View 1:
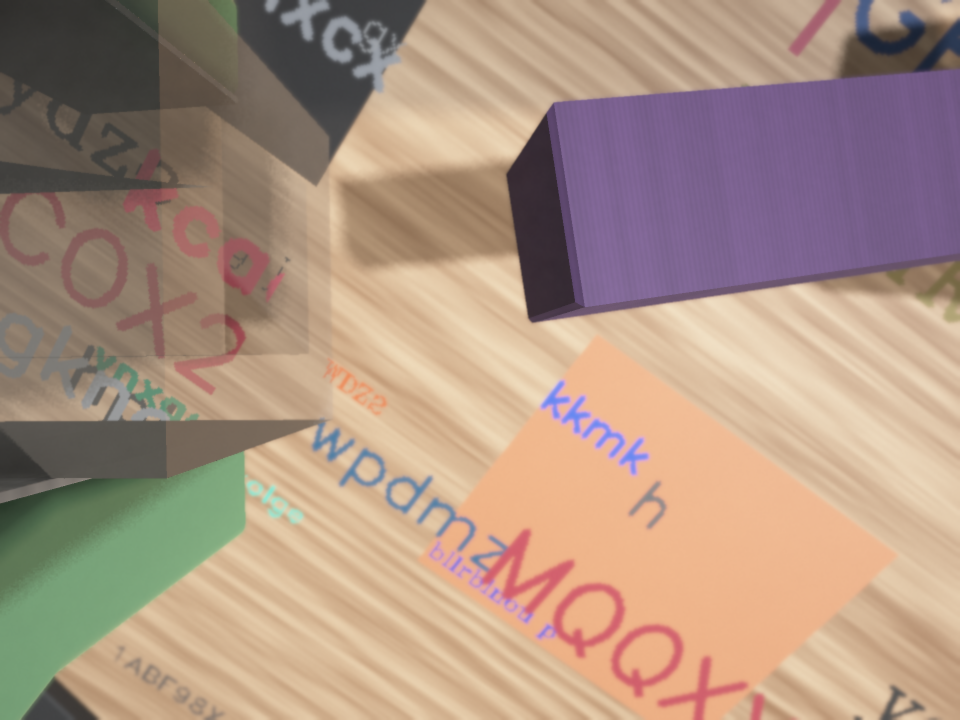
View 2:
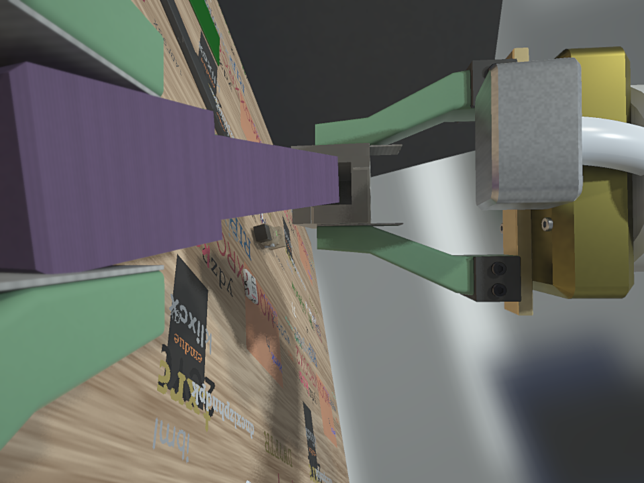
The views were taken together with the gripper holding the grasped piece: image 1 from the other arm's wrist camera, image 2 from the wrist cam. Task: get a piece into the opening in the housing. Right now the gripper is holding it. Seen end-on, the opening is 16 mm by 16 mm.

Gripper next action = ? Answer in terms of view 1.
Swing the piece's tail end 5° down in the image and 15° toward the camera, pivoting on its leading end. Move the piece 1.5 mm down in the image and 2.2 mm toward the camera. Then slide it straight in.
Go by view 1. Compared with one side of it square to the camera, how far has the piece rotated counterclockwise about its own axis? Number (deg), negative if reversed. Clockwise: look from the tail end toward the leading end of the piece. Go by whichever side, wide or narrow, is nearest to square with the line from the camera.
-11
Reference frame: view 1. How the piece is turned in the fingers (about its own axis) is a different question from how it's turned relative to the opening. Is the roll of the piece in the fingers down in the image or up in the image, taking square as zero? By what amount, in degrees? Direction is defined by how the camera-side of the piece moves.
1° up
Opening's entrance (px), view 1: [272, 255]
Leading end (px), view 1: [535, 229]
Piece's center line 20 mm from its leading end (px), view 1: [755, 203]
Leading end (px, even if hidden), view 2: [317, 180]
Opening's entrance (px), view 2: [330, 183]
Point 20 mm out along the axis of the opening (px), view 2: [323, 175]
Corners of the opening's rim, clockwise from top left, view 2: [309, 163], [351, 162], [351, 204], [309, 205]
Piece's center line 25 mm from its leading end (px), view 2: [284, 180]
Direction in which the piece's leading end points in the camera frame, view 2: [0.36, -0.14, 0.92]
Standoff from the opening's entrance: 21.2 mm
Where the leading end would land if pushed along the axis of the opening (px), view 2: [325, 189]
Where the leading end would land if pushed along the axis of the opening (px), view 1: [281, 236]
